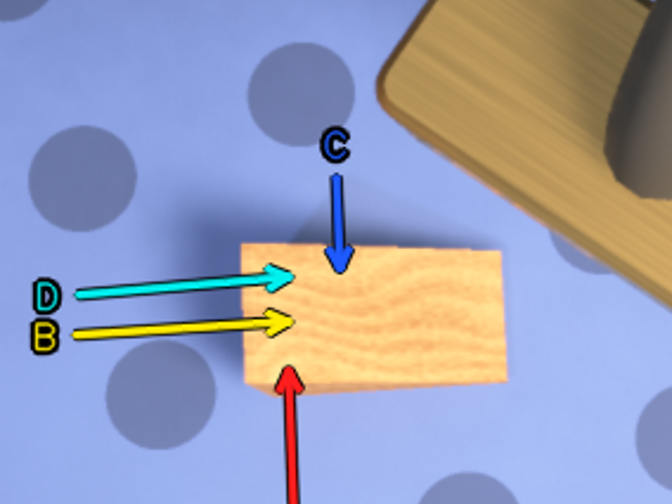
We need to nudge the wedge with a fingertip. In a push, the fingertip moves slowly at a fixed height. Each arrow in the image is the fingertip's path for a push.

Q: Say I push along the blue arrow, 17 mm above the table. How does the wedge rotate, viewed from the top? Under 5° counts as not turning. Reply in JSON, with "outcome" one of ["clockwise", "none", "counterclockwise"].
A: {"outcome": "none"}
